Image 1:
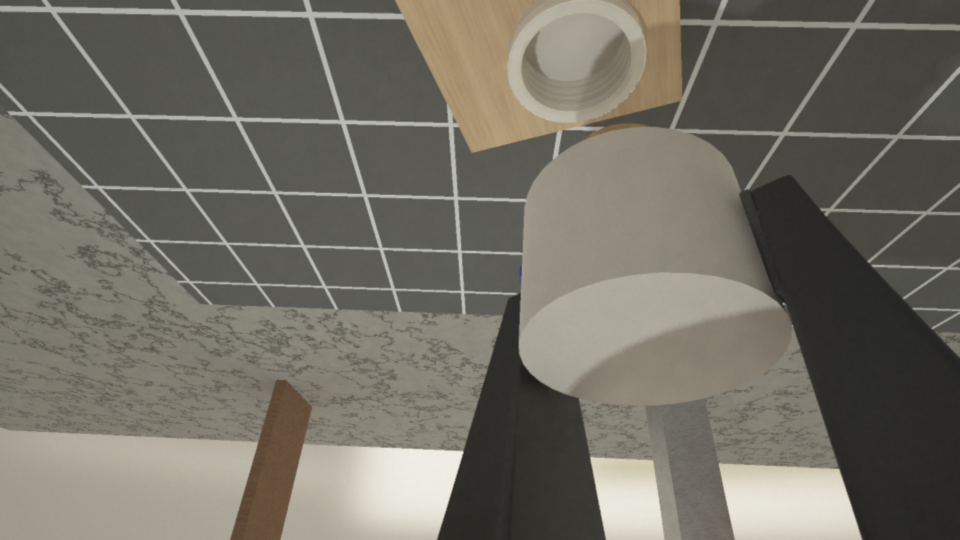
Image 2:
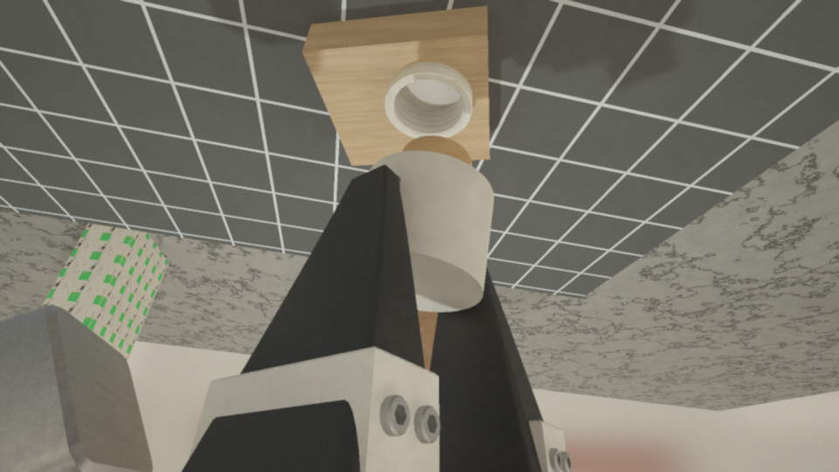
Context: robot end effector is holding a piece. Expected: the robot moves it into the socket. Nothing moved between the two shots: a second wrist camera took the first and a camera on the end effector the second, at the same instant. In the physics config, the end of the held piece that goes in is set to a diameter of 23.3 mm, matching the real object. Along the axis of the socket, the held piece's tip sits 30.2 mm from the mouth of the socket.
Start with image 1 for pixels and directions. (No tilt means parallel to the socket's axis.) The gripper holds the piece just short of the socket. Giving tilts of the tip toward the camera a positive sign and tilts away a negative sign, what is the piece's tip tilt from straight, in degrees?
-6°
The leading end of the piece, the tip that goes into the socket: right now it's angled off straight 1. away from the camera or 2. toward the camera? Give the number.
1
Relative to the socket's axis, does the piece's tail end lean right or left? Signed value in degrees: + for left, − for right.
1
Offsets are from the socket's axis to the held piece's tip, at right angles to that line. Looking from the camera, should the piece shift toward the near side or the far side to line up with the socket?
Near side
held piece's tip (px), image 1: (619, 168)
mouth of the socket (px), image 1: (575, 69)
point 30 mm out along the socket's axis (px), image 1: (584, 155)
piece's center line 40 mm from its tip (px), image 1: (642, 326)
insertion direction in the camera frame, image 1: [0.05, -0.84, 0.55]
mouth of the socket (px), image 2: (428, 110)
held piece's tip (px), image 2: (436, 159)
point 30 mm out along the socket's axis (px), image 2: (422, 172)
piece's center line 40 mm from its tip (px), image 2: (414, 268)
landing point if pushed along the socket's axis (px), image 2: (440, 95)
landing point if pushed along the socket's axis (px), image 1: (605, 80)
